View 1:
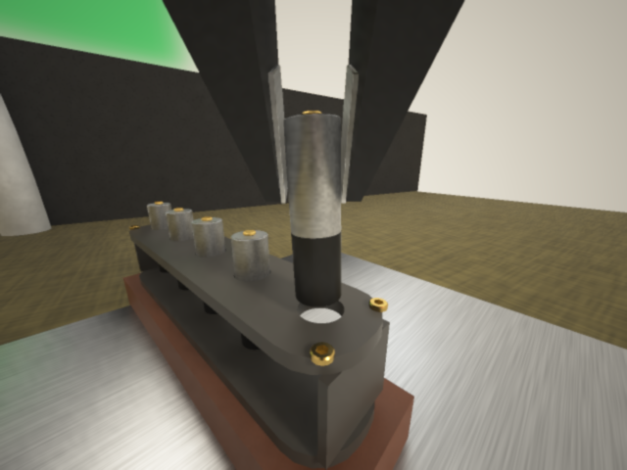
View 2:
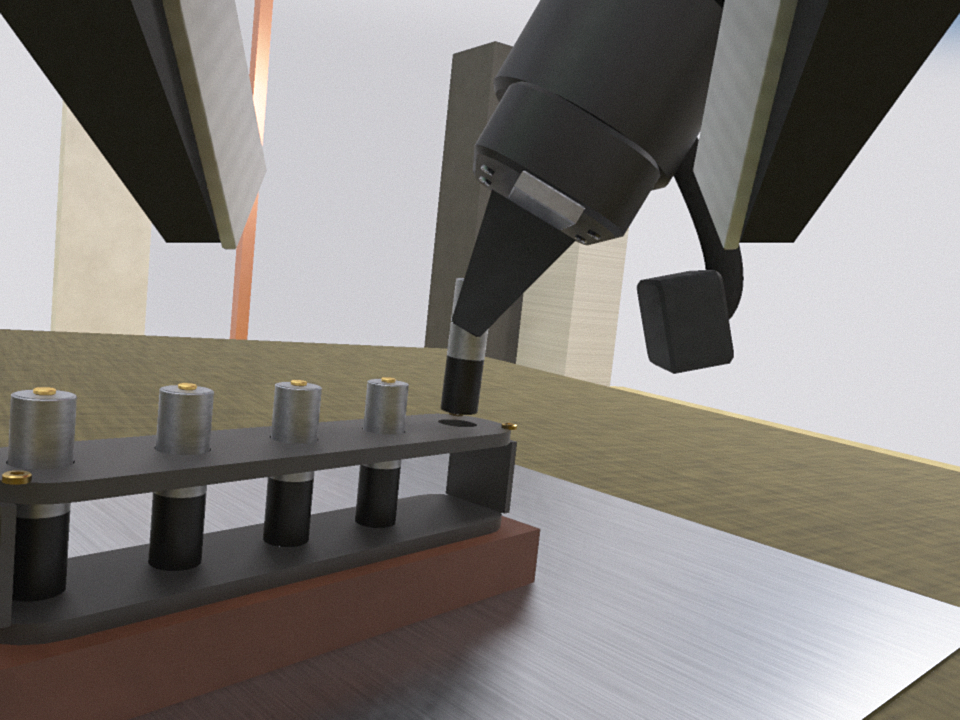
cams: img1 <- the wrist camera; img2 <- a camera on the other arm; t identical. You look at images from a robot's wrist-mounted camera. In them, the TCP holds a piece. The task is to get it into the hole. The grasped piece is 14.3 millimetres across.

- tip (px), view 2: (458, 411)
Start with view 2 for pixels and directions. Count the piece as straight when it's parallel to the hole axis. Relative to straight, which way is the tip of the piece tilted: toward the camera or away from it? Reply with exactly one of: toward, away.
away
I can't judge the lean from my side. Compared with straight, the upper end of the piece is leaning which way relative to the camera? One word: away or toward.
toward
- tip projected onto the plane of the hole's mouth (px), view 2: (457, 423)
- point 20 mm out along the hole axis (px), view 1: (321, 248)
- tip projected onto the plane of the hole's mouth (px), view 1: (318, 308)
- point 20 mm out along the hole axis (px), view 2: (462, 371)
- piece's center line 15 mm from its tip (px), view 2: (463, 372)
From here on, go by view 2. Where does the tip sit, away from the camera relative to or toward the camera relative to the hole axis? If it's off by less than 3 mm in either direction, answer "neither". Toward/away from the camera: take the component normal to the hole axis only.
neither
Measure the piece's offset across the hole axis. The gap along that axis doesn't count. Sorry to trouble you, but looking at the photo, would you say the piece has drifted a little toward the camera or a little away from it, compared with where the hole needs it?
toward
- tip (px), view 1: (318, 294)
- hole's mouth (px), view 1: (320, 308)
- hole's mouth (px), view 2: (457, 423)
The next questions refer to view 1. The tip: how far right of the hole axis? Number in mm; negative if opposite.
-0.8
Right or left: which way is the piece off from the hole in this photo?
It's off to the left.
